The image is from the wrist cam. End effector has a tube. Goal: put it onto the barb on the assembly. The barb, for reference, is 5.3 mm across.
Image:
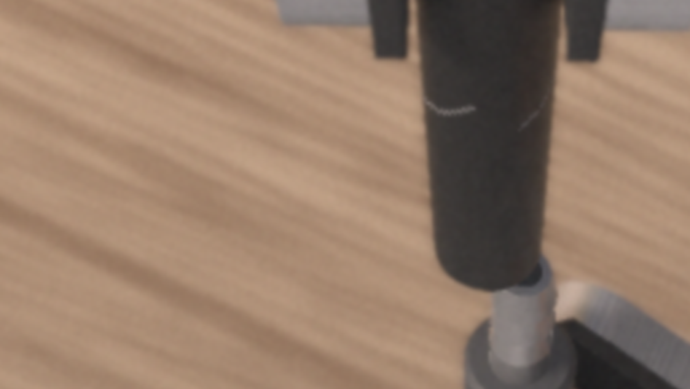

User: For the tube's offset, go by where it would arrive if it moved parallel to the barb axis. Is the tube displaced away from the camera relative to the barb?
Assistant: Yes
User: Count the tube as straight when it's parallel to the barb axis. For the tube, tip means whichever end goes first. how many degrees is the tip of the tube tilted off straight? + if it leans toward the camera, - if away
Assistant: -3°
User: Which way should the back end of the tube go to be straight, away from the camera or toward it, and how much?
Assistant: Away from the camera, 3 degrees.
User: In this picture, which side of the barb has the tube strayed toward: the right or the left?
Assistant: It has strayed toward the left.
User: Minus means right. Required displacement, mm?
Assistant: -2.9 mm
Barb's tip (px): (525, 271)
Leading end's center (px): (487, 243)
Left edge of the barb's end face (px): (497, 270)
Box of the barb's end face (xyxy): [497, 247, 552, 296]
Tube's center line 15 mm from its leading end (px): (488, 145)
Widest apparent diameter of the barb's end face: 55 px
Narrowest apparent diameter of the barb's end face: 49 px
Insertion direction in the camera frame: [-0.01, 0.39, 0.92]
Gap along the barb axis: 2.3 mm
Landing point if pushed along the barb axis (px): (487, 257)
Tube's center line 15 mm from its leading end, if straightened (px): (489, 136)
